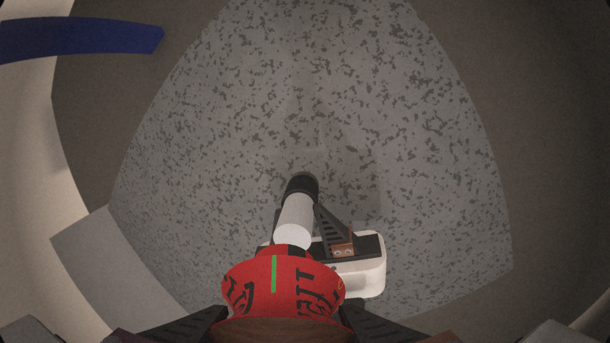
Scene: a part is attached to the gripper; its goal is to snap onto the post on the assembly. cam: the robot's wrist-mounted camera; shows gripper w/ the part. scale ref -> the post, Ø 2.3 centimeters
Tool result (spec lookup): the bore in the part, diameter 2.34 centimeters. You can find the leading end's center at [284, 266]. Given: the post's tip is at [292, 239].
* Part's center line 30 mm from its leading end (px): [282, 319]
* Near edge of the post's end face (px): [295, 224]
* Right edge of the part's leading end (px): [314, 270]
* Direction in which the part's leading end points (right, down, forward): [-0.05, -0.33, 0.94]
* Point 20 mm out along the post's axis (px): [287, 262]
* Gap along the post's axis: 27.9 mm
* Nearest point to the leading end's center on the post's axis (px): [284, 273]
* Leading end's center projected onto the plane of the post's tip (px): [291, 233]
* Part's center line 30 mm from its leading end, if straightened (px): [272, 318]
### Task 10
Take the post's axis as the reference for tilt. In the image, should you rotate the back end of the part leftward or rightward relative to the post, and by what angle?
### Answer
Leftward, 7.3°
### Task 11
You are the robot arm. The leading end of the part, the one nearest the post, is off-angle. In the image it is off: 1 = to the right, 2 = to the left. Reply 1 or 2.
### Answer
2
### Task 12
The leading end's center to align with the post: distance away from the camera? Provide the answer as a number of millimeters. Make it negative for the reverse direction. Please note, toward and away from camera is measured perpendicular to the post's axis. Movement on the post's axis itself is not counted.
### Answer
4.3
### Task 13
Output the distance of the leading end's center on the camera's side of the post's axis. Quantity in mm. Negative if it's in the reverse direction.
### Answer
4.3
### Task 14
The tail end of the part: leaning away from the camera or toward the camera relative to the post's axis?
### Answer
Toward
